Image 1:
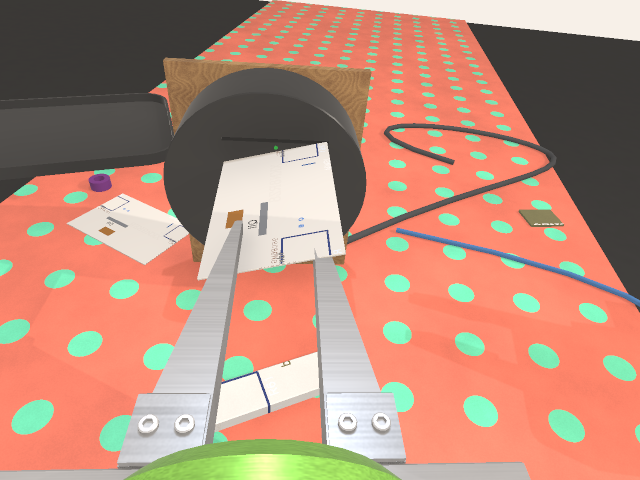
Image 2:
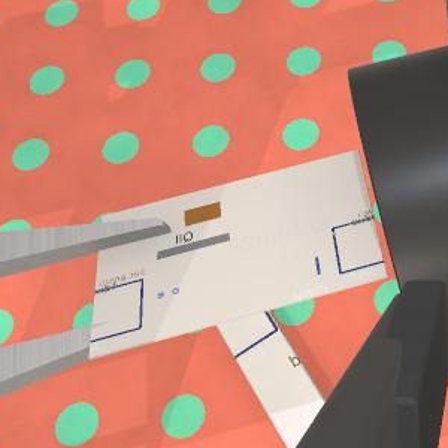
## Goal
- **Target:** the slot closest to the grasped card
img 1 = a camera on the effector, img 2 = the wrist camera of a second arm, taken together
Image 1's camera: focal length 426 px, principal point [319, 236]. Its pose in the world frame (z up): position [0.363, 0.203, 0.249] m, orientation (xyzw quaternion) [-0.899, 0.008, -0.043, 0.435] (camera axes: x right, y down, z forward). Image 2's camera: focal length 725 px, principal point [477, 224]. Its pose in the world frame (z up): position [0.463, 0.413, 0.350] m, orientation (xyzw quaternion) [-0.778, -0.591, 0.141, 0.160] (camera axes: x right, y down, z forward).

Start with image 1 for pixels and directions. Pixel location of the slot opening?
[275, 140]

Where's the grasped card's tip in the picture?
[275, 152]

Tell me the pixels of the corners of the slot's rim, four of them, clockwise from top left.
[222, 136], [328, 141], [328, 144], [222, 140]

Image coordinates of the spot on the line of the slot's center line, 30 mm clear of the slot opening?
[274, 170]

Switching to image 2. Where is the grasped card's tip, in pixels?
[372, 208]

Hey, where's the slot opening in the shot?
[379, 199]

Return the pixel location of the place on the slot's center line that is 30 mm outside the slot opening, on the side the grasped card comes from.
[282, 224]

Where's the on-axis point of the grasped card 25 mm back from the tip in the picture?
[293, 229]

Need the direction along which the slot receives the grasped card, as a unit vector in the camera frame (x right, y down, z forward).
[0.96, -0.25, 0.08]

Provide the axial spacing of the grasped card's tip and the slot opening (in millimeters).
3.0

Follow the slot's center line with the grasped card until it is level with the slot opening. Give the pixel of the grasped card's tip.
[381, 206]

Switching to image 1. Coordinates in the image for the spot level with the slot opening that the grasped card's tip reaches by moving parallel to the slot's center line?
[275, 149]

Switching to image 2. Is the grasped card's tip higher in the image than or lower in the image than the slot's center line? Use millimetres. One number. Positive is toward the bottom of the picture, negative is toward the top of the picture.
2.1

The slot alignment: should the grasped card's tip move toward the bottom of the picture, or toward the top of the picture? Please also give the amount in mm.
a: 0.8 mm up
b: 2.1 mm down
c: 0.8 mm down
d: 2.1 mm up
d

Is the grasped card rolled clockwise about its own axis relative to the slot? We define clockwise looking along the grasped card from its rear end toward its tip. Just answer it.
no

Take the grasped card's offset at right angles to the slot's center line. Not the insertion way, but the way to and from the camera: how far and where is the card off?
4.5 mm too far from the camera

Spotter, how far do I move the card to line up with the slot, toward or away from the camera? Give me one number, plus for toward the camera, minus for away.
+4.5 mm

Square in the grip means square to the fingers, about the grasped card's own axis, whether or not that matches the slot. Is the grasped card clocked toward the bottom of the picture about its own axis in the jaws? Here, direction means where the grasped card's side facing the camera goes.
no

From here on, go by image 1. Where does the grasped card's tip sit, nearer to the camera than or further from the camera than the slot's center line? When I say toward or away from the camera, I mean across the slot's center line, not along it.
further

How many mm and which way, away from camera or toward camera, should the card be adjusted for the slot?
5.0 mm toward the camera.
